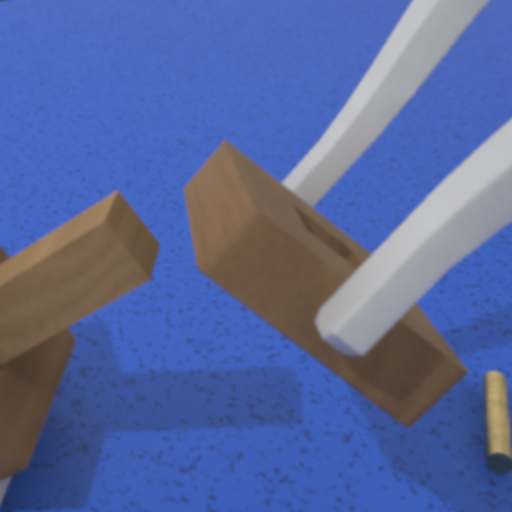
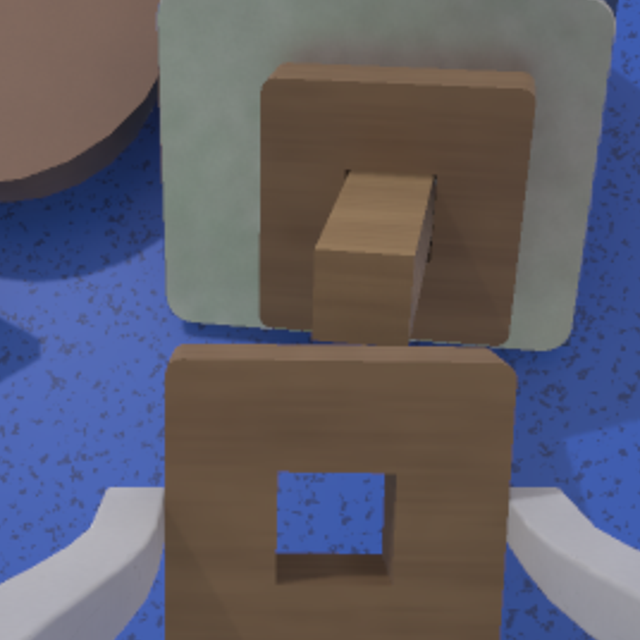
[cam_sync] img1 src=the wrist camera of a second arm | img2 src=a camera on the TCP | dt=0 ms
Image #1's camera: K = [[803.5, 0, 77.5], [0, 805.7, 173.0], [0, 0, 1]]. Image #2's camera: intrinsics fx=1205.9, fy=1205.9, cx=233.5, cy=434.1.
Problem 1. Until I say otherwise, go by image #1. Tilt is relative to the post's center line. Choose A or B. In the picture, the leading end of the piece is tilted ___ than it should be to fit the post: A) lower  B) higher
A

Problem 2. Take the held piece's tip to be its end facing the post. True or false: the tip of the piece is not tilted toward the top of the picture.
True

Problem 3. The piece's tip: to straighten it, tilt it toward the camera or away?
Away, by 5°.

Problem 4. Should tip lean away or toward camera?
away

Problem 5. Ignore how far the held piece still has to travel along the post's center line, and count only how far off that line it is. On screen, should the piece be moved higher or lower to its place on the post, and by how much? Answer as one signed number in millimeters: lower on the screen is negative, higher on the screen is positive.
+21.2 mm

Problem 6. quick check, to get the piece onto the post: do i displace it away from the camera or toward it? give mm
toward the camera, 7.2 mm

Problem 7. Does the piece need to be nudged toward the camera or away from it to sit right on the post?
Toward it
